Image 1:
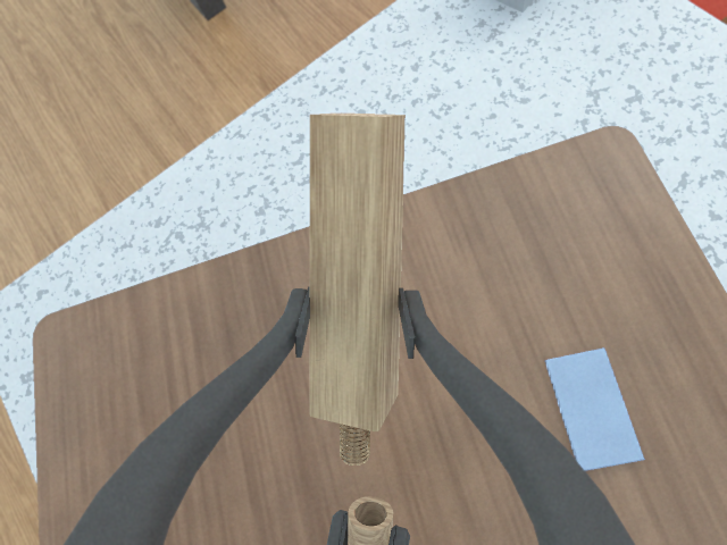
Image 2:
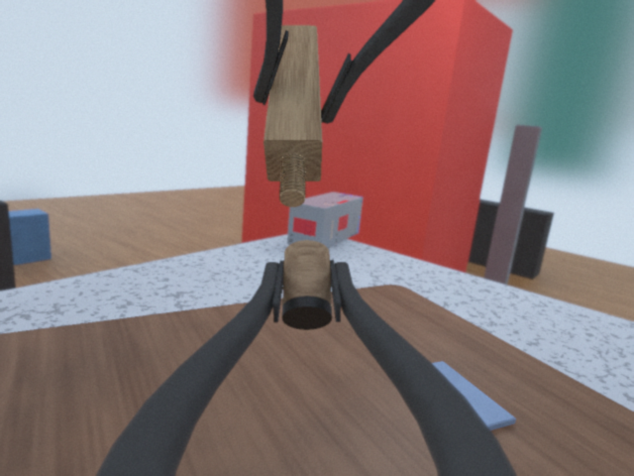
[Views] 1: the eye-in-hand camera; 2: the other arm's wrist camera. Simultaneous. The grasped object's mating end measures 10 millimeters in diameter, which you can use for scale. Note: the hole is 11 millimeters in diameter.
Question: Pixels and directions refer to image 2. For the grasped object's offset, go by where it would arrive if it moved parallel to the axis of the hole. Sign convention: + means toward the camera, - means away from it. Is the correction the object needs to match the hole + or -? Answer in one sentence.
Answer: The correction is -.

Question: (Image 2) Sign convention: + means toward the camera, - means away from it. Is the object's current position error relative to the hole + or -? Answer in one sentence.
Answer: The error is +.

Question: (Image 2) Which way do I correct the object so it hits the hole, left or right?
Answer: right
